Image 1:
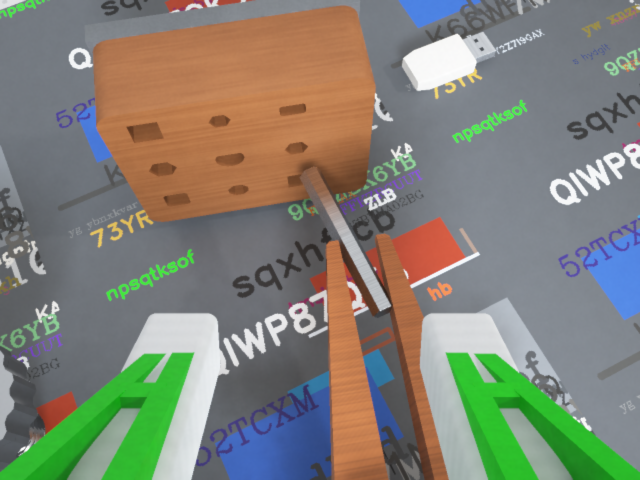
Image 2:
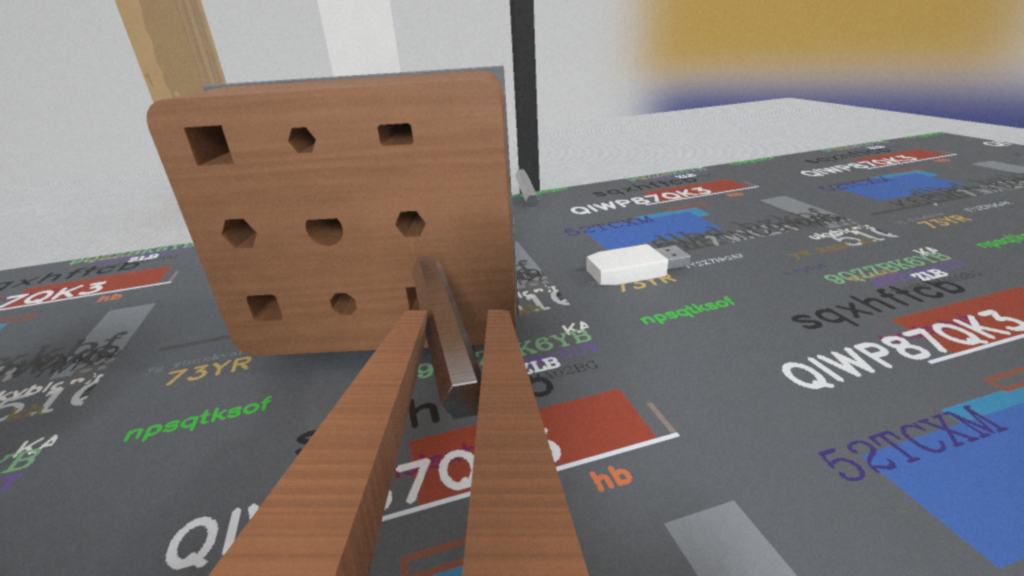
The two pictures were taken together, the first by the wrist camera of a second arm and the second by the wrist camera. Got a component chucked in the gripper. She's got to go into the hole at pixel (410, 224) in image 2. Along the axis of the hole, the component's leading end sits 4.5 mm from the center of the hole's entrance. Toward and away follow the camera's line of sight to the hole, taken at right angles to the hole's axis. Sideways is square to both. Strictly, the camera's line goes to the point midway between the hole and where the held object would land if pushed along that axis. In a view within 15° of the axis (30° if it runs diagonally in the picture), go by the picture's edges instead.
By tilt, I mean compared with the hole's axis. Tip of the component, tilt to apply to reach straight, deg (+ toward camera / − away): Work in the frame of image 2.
9°
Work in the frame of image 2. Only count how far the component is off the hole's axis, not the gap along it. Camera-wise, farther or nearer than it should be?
Farther
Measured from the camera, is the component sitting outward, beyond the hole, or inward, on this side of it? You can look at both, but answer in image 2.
Outward
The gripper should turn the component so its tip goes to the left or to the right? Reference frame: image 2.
So the tip goes to the right.
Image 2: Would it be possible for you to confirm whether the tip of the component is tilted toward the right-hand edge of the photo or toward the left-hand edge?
It is tilted toward the left-hand edge.
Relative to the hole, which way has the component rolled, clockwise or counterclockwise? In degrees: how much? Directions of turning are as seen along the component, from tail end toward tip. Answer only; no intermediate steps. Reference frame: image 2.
Clockwise, 3°
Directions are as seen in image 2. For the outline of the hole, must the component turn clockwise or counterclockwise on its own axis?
Counterclockwise
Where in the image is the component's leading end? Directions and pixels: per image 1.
(309, 173)
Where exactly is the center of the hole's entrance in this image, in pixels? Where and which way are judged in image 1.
(296, 148)
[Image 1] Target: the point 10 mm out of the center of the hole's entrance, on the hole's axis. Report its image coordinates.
(300, 172)
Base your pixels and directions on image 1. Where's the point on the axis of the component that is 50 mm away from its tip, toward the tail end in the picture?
(371, 288)
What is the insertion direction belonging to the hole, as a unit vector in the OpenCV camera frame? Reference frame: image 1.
[-0.17, -0.90, 0.39]
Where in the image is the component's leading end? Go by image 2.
(426, 268)
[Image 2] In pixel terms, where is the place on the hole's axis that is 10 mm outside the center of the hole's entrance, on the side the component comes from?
(403, 238)
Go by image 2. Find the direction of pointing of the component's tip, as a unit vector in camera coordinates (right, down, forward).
[-0.26, -0.41, 0.87]
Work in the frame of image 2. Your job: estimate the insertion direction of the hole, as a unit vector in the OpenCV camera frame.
[0.00, -0.47, 0.88]
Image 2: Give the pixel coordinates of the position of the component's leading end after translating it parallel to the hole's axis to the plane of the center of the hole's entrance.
(429, 261)
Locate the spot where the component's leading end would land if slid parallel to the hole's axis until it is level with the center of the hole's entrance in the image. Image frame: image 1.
(307, 162)
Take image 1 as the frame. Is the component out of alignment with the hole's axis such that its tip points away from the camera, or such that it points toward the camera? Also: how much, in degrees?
Away, 1°
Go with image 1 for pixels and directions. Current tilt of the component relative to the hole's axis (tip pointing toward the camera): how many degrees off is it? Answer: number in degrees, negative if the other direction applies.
-1
